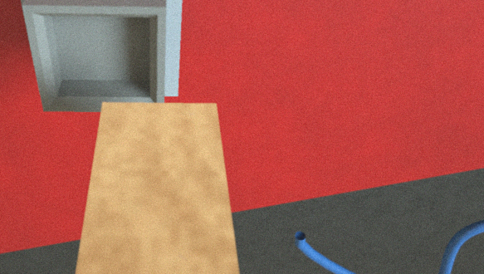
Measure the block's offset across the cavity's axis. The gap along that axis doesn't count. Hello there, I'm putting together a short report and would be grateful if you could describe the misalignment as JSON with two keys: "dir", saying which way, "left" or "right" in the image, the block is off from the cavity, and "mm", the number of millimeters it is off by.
{"dir": "right", "mm": 16.6}
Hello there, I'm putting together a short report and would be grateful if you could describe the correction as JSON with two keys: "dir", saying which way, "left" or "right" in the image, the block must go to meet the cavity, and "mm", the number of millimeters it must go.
{"dir": "left", "mm": 16.6}
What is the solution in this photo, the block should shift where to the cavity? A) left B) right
A
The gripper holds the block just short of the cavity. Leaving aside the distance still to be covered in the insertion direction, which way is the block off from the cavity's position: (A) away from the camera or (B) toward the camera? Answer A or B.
A
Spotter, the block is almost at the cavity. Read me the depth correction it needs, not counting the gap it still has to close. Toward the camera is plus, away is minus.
+4.8 mm
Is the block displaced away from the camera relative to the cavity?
Yes
